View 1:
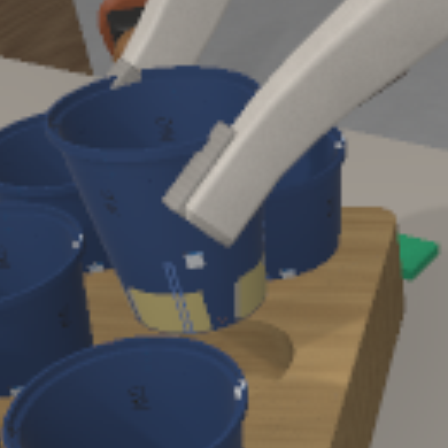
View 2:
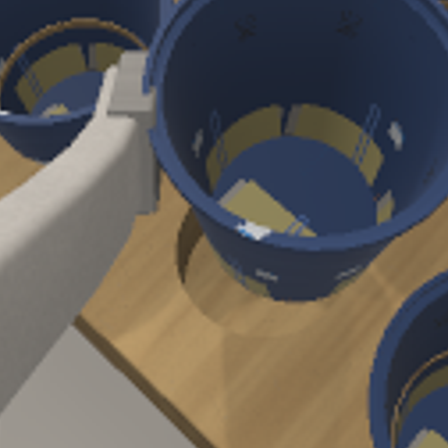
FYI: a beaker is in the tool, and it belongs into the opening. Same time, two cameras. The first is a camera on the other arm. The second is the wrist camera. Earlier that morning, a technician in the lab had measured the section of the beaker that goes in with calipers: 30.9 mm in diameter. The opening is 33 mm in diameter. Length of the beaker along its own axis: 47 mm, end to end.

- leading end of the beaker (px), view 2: (293, 214)
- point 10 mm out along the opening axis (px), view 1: (217, 325)
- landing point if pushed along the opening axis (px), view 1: (212, 349)
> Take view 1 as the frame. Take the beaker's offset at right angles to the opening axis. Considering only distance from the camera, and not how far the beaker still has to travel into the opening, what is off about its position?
It is too far from the camera
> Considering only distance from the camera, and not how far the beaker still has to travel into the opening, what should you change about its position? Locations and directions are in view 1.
Move it closer to the camera
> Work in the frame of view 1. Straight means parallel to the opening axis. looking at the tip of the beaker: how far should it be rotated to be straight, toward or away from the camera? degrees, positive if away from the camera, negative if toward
+3.0°
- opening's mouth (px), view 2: (263, 248)
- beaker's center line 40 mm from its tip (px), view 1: (163, 138)
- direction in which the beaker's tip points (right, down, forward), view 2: [-0.01, 0.49, 0.87]
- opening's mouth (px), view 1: (225, 358)
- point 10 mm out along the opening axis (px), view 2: (262, 229)
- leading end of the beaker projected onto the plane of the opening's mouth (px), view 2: (292, 245)
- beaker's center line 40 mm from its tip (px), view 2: (308, 110)
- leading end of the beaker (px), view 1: (200, 298)
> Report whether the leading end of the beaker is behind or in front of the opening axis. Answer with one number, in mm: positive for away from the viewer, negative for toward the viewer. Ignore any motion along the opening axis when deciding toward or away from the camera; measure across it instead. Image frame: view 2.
1
